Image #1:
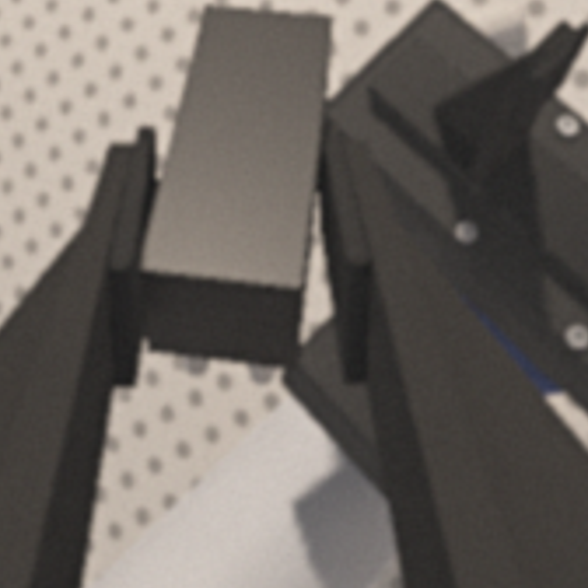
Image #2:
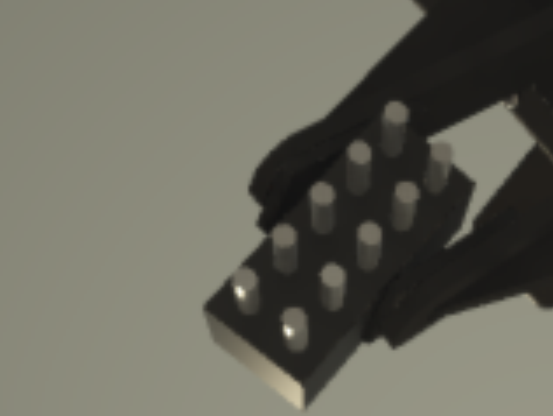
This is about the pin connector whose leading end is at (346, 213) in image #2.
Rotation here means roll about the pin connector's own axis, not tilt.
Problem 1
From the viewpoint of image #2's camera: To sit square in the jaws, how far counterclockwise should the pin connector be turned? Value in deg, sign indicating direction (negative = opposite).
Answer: -9
